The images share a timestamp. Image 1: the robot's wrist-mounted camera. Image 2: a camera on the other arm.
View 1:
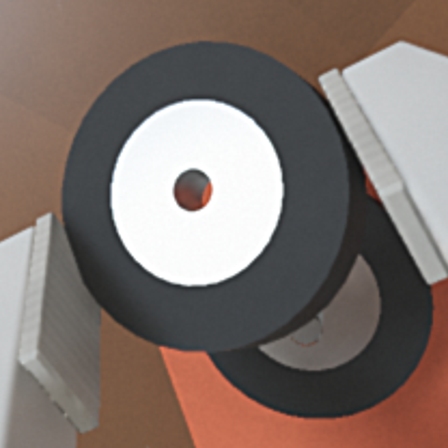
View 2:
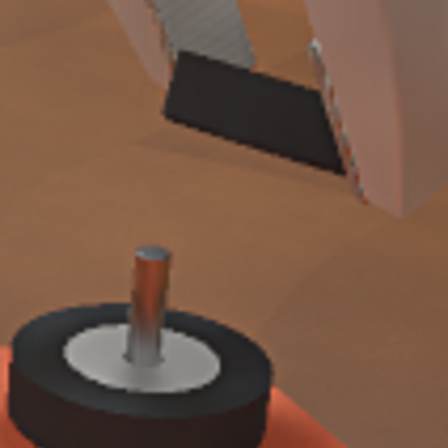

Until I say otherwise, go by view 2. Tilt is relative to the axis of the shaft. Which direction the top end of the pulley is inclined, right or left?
It is inclined to the right.
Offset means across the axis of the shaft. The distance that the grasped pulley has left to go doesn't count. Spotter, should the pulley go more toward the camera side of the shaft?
Yes
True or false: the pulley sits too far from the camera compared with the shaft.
True
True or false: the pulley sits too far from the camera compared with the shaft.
True
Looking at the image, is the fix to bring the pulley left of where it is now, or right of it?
The fix is to bring it left.
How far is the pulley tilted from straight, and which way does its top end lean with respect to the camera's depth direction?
18 degrees, top end away from the camera
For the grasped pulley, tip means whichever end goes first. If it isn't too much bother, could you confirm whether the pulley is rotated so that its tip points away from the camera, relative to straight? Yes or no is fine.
No
